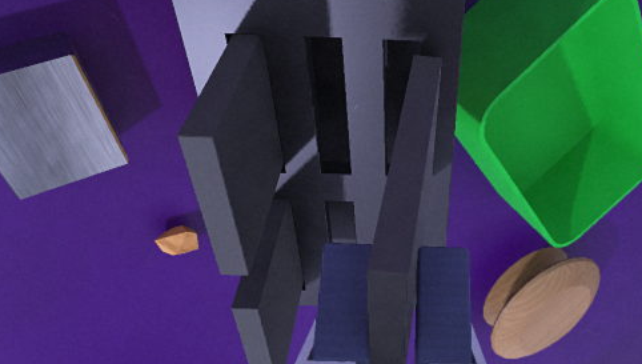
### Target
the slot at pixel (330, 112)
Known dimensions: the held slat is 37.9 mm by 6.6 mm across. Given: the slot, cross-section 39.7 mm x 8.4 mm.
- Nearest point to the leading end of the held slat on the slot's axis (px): [328, 117]
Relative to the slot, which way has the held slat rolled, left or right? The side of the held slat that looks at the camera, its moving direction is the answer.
Right
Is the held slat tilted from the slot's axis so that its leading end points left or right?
Right
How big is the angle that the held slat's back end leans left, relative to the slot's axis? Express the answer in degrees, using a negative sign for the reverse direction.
+4
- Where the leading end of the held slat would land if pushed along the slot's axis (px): [423, 119]
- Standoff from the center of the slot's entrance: 2.3 mm
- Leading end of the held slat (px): [423, 124]
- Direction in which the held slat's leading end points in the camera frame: [0.09, -0.73, 0.68]
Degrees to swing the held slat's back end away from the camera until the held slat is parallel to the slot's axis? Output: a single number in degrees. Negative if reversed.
-3
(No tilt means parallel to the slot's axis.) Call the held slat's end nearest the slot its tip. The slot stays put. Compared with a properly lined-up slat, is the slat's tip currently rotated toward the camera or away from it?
The tip is rotated 3° toward the camera.
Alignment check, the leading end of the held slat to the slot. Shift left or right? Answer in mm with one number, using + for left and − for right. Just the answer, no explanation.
+24.3
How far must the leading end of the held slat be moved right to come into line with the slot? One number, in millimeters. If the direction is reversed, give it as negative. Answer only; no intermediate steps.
-24.3
